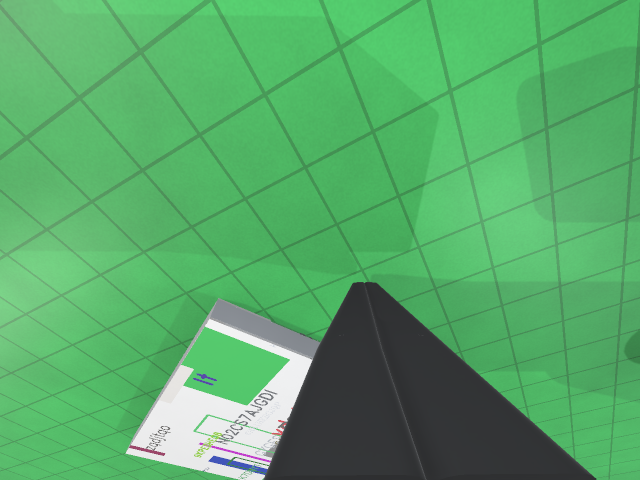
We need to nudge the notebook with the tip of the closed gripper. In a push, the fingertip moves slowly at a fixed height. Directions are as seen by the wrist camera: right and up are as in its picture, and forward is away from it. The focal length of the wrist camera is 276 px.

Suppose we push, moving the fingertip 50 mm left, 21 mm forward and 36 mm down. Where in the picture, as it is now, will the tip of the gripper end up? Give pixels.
(247, 358)

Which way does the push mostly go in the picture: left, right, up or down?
left

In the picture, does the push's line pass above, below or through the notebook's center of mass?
Above it

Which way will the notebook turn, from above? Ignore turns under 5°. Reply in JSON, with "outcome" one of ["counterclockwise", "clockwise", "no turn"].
{"outcome": "counterclockwise"}

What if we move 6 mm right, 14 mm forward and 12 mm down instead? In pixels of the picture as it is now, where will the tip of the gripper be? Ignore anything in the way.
(373, 309)

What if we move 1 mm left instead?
(361, 287)
